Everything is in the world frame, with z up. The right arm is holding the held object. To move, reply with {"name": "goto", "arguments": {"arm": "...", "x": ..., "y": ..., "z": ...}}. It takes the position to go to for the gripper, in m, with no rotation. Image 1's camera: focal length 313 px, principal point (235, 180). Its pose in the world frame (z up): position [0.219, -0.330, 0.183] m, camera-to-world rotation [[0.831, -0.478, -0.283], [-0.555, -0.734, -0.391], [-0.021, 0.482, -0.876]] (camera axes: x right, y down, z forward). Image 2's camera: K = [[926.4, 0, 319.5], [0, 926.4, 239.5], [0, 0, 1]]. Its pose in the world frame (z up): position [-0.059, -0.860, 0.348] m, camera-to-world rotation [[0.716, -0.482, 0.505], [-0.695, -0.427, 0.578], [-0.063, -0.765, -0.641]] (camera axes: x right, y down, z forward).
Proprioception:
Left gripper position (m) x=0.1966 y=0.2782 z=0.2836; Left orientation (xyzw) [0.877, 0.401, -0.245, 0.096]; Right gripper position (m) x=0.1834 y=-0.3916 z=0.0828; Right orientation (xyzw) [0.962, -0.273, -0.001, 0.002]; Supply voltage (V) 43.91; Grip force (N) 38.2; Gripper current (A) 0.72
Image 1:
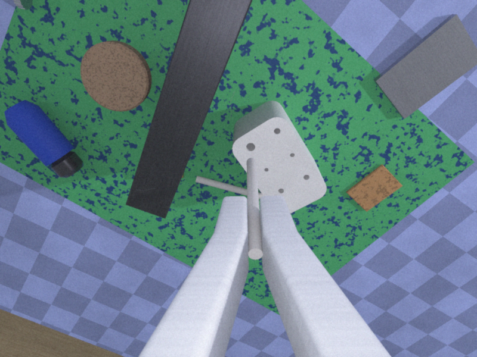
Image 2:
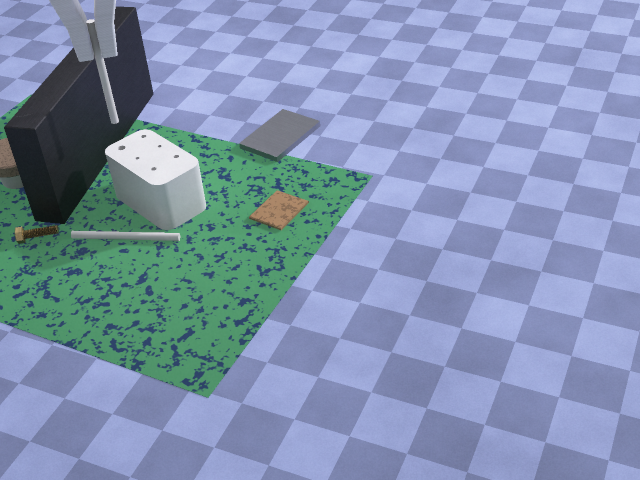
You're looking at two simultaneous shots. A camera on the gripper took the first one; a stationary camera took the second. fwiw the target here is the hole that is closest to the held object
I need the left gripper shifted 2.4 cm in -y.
{"name": "goto", "arguments": {"arm": "left", "x": 0.1966, "y": 0.2542, "z": 0.2836}}

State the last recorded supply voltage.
43.91 V
